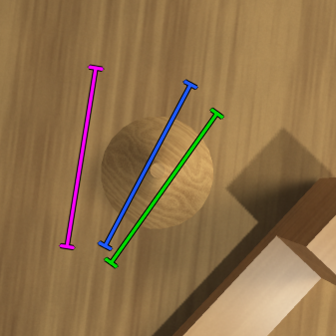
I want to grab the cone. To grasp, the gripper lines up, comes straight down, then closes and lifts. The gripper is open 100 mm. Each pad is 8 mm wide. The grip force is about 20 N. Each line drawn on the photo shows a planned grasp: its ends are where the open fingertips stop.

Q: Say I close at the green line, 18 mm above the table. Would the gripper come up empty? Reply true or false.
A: true
